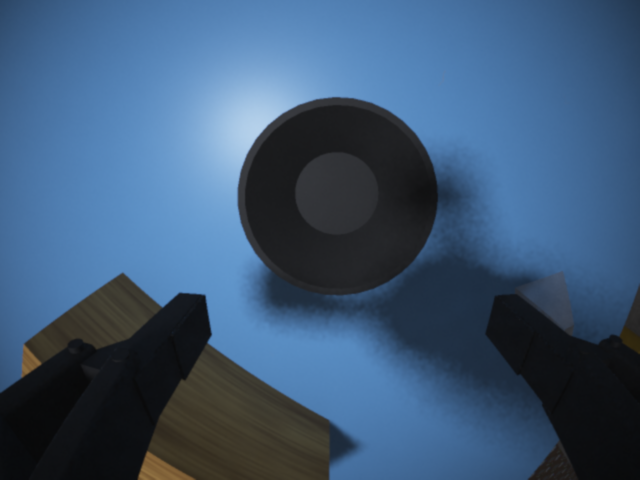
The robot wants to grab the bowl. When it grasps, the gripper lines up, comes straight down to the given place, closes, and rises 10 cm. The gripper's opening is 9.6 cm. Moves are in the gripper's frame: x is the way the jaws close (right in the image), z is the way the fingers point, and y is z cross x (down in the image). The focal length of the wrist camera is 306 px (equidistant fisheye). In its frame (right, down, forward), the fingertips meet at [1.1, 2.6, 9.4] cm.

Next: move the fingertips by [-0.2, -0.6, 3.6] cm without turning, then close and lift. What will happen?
The fingers miss it, and close on air.

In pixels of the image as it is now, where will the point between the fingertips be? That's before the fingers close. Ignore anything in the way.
[343, 263]

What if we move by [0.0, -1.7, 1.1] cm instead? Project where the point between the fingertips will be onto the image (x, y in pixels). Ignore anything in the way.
[355, 259]

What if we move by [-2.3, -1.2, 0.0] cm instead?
[280, 285]

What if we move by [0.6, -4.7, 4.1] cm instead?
[366, 163]

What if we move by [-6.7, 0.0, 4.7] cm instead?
[206, 264]
